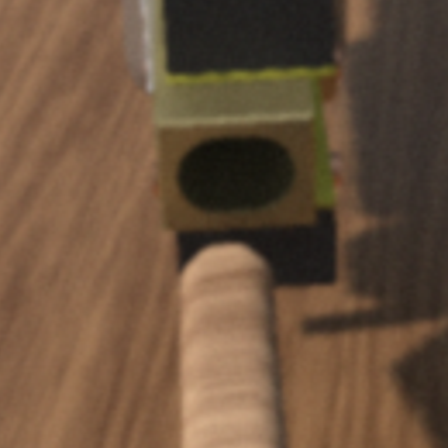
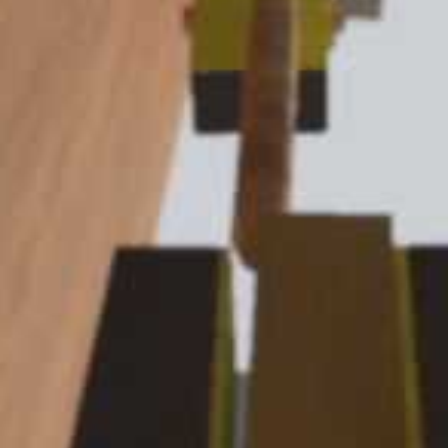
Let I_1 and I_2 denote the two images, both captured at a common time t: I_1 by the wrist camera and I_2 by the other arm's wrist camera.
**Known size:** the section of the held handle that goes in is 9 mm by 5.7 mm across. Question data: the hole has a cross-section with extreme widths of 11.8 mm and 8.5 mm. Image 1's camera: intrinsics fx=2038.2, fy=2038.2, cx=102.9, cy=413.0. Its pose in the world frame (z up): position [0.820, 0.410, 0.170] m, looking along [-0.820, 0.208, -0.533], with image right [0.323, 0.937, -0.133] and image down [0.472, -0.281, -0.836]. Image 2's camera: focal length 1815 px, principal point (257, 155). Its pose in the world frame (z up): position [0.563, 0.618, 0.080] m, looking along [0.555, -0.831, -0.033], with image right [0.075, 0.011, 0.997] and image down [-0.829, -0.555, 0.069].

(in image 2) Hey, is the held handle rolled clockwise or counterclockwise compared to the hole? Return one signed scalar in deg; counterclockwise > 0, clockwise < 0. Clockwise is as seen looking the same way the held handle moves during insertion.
6
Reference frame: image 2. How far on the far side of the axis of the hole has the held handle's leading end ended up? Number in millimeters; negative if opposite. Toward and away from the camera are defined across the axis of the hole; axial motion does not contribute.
2
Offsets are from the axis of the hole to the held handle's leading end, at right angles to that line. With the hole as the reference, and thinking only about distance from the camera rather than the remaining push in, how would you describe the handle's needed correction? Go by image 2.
Closer to the camera
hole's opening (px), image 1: (236, 175)
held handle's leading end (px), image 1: (225, 260)
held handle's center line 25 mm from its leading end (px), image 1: (232, 403)
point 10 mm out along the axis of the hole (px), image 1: (239, 224)
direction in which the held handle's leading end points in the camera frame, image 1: [0.02, -0.56, 0.83]
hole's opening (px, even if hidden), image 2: (325, 274)
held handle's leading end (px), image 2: (258, 251)
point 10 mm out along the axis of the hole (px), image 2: (327, 210)
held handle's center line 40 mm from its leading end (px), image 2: (272, 35)
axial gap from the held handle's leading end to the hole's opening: 5 mm
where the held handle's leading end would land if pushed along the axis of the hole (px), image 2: (256, 286)
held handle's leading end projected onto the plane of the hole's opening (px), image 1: (224, 234)
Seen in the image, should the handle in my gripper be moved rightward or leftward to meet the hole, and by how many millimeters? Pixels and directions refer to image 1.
Rightward, 2 mm
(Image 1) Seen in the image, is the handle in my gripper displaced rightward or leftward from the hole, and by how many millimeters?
Leftward, 2 mm
